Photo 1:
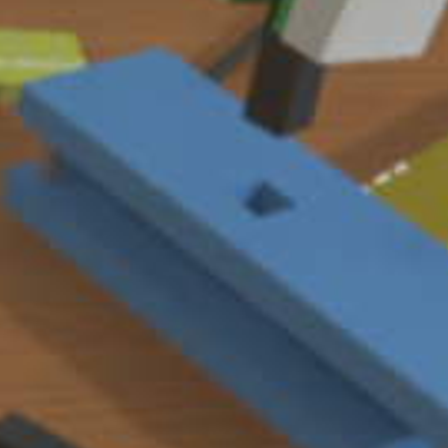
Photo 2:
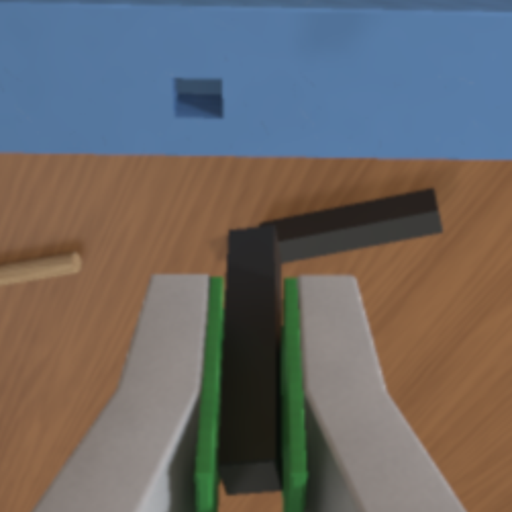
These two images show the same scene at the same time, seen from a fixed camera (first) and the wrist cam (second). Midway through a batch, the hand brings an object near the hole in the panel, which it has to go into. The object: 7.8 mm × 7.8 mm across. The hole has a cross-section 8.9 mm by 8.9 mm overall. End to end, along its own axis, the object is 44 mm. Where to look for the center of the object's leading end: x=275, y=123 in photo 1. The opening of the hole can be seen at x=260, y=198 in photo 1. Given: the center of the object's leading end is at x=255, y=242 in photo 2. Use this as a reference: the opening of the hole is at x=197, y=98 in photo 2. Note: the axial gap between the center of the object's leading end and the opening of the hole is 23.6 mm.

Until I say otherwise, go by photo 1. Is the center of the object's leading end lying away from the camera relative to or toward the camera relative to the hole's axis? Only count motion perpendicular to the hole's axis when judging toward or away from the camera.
toward
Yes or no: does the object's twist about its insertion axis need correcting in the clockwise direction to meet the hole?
Yes
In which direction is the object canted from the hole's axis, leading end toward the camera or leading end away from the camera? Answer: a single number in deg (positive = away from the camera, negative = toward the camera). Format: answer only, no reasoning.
-2
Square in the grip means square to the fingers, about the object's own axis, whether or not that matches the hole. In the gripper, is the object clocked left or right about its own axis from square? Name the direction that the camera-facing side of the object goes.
right
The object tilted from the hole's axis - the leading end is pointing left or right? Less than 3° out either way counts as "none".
none
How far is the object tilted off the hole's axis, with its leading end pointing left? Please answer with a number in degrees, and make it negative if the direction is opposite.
+2
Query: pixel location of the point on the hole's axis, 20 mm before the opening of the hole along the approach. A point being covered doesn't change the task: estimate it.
x=283, y=95
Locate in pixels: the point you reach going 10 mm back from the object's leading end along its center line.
x=289, y=68
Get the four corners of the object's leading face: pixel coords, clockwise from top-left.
x=240, y=118, x=271, y=107, x=310, y=128, x=280, y=140
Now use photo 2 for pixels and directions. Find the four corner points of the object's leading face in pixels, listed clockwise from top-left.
x=228, y=228, x=274, y=223, x=281, y=256, x=236, y=261
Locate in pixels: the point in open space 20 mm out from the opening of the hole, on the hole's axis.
x=190, y=174
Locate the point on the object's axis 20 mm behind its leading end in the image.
x=253, y=335
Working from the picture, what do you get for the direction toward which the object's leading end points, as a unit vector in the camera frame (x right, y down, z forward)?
[-0.01, -0.65, 0.76]
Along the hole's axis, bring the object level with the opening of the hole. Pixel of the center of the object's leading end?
x=256, y=150
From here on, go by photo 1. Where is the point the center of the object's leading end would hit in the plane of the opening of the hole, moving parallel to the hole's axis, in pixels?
x=248, y=247
